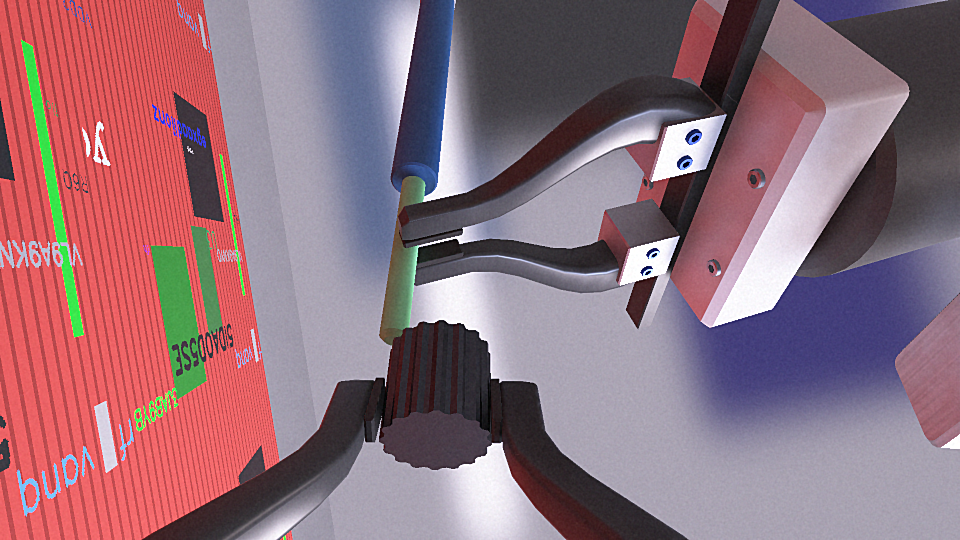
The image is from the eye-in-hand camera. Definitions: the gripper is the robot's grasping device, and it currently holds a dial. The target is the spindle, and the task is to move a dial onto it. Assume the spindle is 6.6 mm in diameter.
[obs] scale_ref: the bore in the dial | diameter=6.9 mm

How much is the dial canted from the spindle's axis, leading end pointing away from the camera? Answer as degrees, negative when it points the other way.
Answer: 6.3
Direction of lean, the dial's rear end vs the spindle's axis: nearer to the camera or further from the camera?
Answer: Nearer
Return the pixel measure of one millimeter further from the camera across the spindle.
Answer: 2.4
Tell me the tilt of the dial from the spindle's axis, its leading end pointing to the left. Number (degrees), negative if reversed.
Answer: 0.5
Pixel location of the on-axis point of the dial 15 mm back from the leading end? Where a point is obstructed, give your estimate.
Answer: (437, 410)
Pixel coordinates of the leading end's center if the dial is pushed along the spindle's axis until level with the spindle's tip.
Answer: (441, 343)
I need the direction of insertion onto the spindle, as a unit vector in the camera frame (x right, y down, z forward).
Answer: [0.02, -0.76, 0.64]
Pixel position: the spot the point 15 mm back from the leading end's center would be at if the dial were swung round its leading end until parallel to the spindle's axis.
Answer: (436, 414)
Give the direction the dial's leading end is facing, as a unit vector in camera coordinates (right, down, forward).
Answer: [0.00, -0.69, 0.72]
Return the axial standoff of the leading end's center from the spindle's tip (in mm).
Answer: 2.6
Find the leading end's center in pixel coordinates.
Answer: (440, 353)
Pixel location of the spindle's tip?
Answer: (392, 340)
